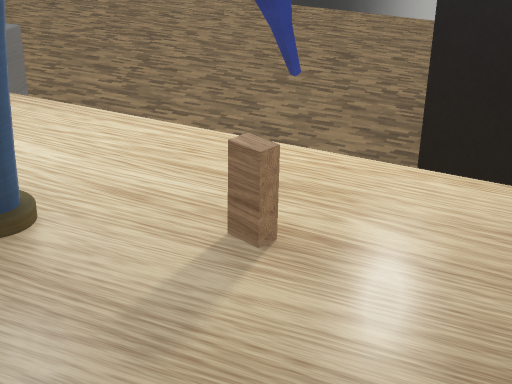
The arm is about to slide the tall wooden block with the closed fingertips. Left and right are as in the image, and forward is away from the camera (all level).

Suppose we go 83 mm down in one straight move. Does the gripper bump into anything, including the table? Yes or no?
No
